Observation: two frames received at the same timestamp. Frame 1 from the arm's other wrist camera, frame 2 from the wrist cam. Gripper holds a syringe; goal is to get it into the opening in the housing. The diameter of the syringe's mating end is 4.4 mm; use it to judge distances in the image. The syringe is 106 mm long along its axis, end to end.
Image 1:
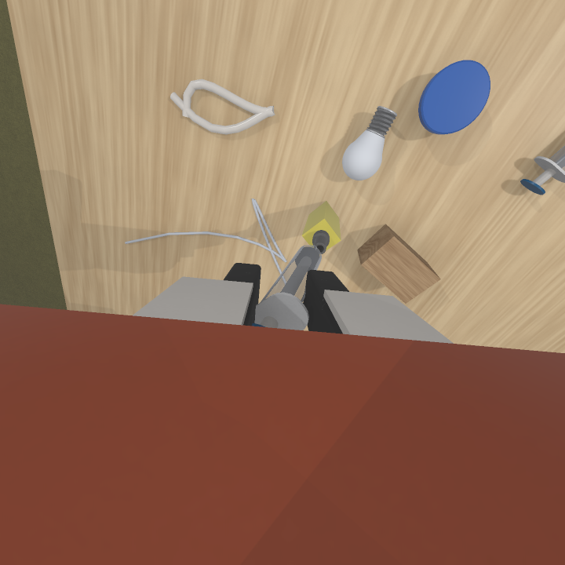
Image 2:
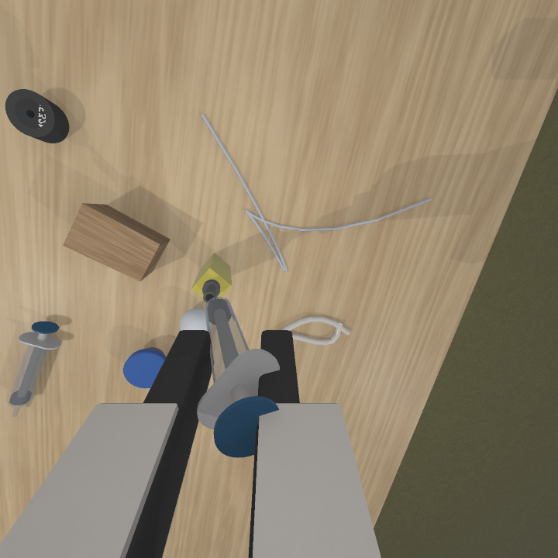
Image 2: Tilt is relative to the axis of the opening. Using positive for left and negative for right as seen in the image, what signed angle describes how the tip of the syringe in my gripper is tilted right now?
7°
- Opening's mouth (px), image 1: (319, 248)
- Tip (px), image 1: (314, 247)
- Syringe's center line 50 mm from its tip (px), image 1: (296, 277)
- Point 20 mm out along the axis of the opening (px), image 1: (318, 260)
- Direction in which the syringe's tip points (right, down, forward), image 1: [0.32, -0.45, 0.84]
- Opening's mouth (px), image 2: (209, 297)
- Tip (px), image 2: (215, 298)
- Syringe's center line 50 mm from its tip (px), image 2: (224, 333)
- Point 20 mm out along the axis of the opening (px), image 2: (207, 309)
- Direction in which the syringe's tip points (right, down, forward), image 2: [-0.30, -0.27, 0.91]
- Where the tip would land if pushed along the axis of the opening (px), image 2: (215, 298)
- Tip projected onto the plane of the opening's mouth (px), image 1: (314, 247)
